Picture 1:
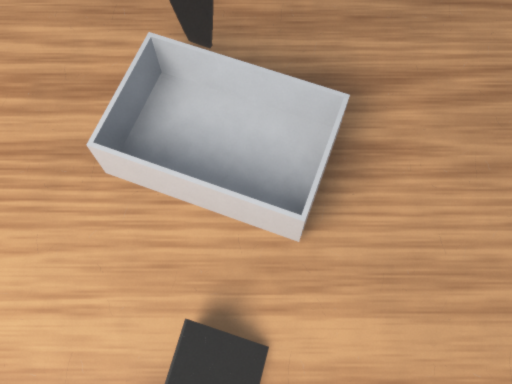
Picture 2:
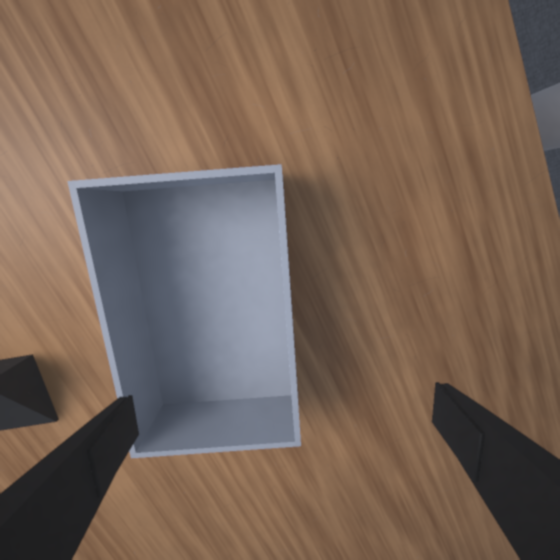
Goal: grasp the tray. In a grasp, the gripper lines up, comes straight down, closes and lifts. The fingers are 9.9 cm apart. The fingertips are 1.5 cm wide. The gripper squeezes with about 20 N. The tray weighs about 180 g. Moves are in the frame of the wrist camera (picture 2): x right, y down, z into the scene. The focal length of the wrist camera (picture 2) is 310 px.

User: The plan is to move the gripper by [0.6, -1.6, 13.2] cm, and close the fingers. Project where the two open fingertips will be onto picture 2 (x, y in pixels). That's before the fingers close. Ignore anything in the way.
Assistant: [225, 318] and [355, 312]

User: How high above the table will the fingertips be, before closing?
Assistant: 1.7 cm

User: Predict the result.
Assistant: It's held firmly, and lifts cleanly.
